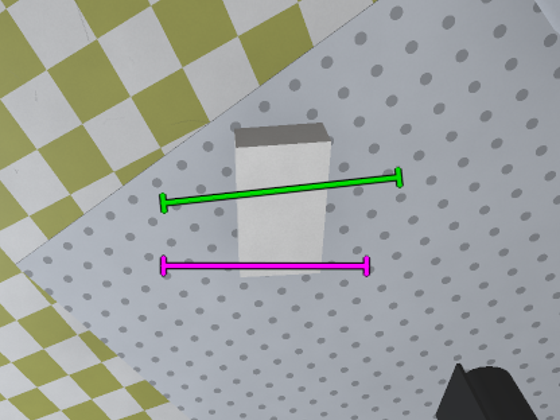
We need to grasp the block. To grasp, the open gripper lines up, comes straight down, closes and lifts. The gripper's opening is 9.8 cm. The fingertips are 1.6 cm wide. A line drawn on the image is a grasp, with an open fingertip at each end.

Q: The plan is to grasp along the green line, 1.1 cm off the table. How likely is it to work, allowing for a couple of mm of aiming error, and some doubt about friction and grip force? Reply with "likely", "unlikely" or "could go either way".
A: likely
